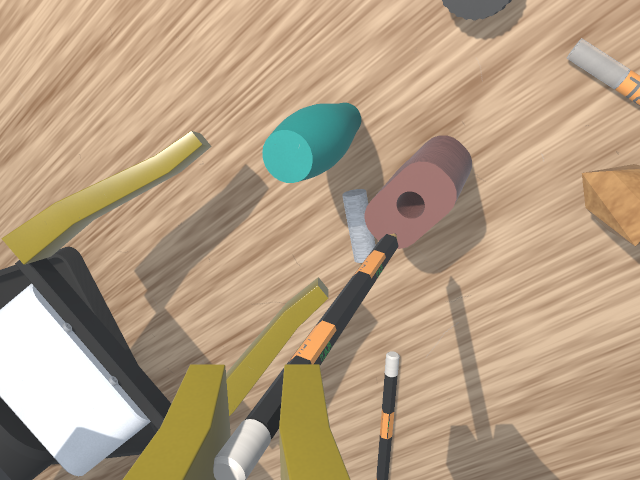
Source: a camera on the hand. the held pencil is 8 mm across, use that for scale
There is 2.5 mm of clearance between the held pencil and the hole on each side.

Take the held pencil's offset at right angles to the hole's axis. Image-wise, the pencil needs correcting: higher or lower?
Higher

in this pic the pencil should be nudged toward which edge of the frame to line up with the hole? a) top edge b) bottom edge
a

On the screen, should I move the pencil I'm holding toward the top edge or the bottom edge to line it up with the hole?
top
